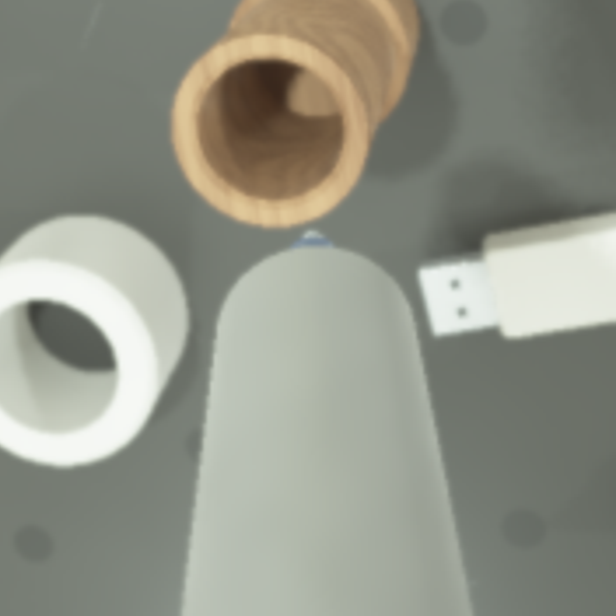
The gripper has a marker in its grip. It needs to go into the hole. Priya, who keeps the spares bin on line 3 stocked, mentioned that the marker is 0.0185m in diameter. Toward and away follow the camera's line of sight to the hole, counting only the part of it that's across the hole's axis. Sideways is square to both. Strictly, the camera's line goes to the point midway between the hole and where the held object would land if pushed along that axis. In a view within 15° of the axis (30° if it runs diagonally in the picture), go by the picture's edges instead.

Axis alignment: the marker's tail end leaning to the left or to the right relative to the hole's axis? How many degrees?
10 degrees right

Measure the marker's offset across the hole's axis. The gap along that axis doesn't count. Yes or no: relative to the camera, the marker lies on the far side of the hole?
Yes

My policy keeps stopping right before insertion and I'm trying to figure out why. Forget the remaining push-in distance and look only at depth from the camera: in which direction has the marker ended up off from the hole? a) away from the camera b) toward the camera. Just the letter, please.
a

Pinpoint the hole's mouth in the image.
[268, 131]

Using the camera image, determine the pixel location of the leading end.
[312, 238]

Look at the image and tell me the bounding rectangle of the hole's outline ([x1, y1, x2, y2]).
[195, 58, 343, 203]

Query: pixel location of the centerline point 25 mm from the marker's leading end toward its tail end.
[316, 353]

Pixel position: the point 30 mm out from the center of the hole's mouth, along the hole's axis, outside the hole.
[212, 221]

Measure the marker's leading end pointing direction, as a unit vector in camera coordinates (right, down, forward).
[-0.03, -0.22, 0.98]

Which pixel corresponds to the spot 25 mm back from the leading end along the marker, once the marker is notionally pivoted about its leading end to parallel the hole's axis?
[269, 345]

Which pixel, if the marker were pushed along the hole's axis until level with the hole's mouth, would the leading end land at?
[334, 182]
